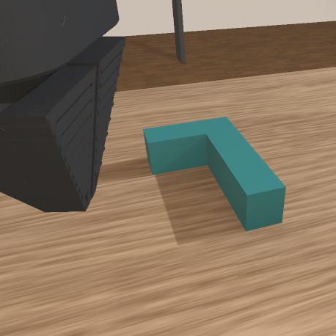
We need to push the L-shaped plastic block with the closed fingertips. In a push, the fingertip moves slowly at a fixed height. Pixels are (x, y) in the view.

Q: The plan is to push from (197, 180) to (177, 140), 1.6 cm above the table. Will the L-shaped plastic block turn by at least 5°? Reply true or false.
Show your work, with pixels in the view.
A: In the view, it goes mostly up.
The center of mass is at (216, 160). Projected to the push's height, it's at (216, 153).
The push's line passes left of the center of mass.
Pushing up, left of the center of mass, turns it clockwise.
Answer: true
